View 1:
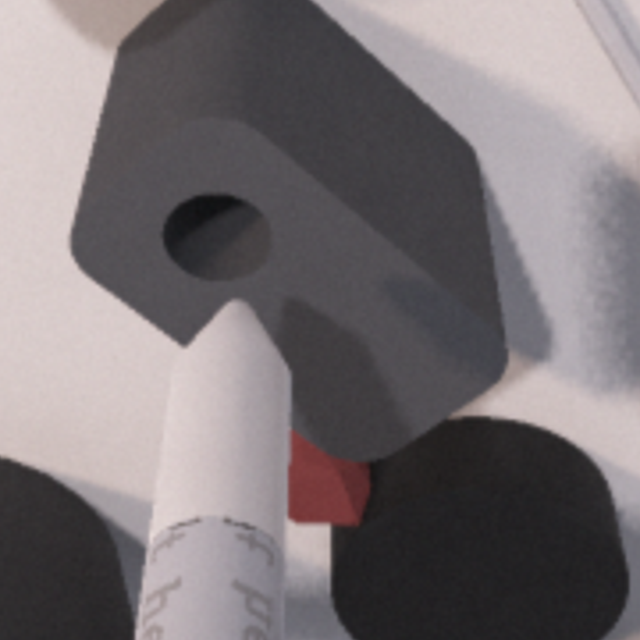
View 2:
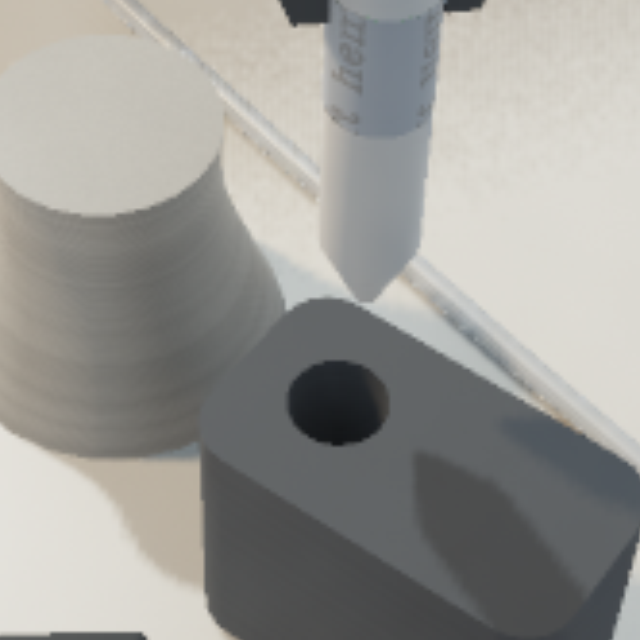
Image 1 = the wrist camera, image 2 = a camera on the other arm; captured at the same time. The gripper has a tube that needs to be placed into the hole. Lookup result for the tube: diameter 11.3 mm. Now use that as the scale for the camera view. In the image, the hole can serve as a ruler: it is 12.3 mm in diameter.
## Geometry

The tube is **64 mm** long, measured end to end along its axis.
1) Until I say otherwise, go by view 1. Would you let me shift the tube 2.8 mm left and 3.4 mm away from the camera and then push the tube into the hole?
Yes. It's already straight, so go ahead.
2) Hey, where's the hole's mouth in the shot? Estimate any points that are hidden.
(217, 238)
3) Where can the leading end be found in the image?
(237, 311)
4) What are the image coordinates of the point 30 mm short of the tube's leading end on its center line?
(217, 546)
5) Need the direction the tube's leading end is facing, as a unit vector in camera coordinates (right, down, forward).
[0.06, -0.56, 0.83]
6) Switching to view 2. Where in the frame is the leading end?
(365, 293)
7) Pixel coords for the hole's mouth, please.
(338, 402)
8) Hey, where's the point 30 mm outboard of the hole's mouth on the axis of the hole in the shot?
(346, 238)
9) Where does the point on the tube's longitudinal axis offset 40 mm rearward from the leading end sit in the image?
(382, 38)
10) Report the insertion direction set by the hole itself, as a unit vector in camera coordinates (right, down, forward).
[-0.05, 0.60, 0.80]
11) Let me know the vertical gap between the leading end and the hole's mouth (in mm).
16.1 mm
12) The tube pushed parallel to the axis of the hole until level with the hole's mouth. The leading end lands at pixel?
(360, 377)
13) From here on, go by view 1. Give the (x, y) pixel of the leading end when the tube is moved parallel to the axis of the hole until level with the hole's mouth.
(245, 215)
